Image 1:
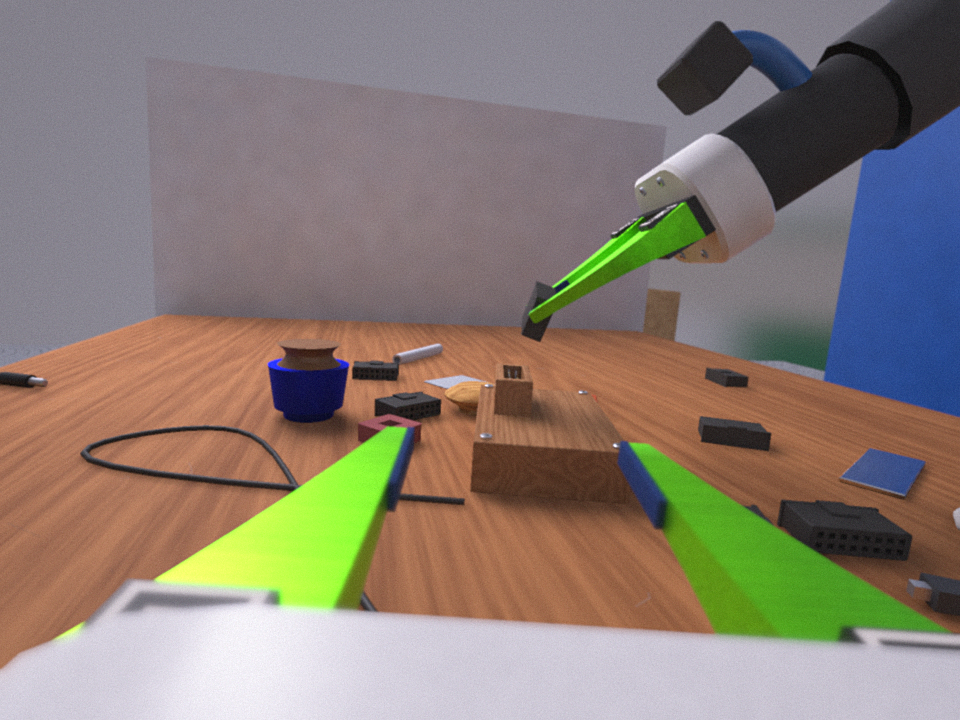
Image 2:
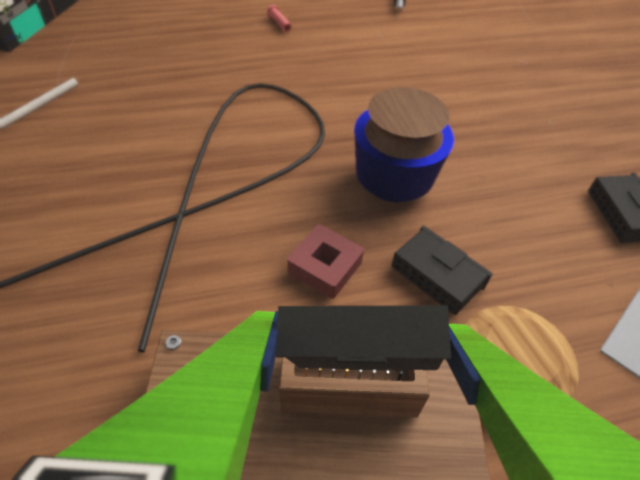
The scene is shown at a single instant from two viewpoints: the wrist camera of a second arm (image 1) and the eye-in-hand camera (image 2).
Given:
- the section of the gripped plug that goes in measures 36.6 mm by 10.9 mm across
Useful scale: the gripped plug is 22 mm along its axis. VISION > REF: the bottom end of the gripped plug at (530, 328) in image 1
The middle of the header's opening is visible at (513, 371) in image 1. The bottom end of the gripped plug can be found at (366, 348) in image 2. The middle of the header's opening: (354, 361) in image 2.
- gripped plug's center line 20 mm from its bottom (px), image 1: (544, 295)
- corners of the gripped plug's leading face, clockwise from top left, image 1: (521, 316), (539, 323), (540, 342), (520, 335)
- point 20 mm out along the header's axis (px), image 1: (516, 336)
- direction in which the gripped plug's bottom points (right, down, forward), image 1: [-0.35, 0.87, 0.34]
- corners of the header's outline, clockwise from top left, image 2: (295, 342), (412, 348), (415, 381), (293, 376)
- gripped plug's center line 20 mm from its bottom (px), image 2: (361, 333)
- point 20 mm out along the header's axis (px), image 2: (361, 330)
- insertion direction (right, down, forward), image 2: [-0.04, 0.63, 0.78]
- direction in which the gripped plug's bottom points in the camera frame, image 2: [0.15, 0.37, 0.92]
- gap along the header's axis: 24.5 mm
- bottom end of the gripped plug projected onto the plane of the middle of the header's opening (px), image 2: (357, 385)
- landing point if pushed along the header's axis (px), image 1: (527, 372)
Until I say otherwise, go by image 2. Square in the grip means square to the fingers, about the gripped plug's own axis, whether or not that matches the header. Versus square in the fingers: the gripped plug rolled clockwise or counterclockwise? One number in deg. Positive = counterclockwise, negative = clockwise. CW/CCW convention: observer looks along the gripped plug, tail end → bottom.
2
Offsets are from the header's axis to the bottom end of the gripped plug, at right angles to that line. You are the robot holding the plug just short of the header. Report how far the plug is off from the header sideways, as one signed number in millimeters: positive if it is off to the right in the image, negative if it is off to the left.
+2.5 mm
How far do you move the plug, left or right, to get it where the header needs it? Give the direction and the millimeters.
2.5 mm left
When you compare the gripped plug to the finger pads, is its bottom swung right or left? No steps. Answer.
right
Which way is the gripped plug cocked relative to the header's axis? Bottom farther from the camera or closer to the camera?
farther
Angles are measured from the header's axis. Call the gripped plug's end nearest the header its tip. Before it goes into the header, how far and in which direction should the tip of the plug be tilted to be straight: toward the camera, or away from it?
19° toward the camera
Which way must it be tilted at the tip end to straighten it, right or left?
left
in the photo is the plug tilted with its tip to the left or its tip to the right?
right
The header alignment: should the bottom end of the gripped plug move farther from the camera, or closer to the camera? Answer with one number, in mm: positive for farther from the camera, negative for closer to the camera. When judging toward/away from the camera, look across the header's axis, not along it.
7.3
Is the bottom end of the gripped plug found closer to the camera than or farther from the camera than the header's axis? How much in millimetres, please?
closer, 7.3 mm
